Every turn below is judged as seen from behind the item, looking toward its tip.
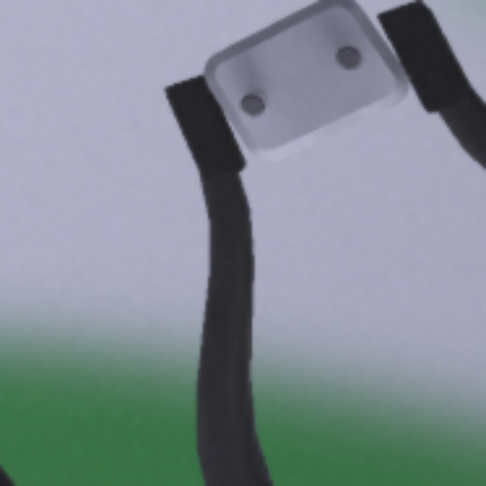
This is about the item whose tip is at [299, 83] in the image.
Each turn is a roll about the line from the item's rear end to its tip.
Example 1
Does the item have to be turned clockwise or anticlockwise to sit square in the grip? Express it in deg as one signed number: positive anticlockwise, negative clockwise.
8
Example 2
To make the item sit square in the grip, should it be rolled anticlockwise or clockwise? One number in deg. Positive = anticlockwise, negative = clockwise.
8
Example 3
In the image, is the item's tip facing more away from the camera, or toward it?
toward
